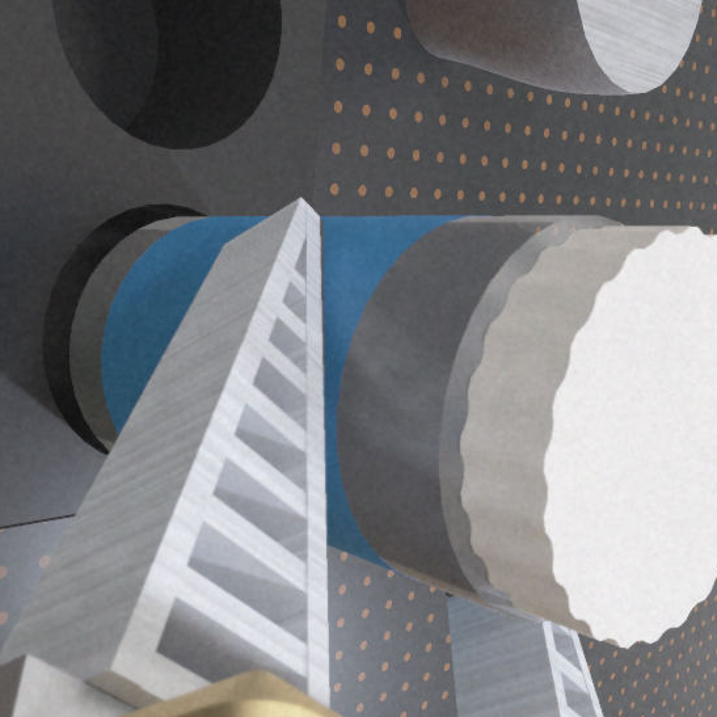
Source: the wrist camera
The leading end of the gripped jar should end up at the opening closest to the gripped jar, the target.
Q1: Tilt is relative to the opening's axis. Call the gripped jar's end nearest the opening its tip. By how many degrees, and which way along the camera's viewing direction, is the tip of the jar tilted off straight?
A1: 3° away from the camera
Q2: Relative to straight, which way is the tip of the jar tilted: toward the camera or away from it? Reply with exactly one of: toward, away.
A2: away
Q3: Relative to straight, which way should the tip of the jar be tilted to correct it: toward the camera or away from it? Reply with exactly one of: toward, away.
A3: toward
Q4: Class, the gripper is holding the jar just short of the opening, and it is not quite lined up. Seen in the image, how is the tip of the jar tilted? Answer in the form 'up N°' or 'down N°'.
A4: down 2°
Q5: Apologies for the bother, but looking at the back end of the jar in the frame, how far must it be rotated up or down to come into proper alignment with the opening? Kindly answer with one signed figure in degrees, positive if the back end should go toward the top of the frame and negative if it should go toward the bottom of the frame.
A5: -2°
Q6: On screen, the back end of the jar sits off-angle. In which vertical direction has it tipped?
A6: Up
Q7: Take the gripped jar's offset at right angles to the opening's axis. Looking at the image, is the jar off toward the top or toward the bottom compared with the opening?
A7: It's off toward the bottom of the image.
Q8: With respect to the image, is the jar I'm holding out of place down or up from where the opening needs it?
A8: down
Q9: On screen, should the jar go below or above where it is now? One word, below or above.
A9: above
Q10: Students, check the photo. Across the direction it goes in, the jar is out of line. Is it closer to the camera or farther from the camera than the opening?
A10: Farther
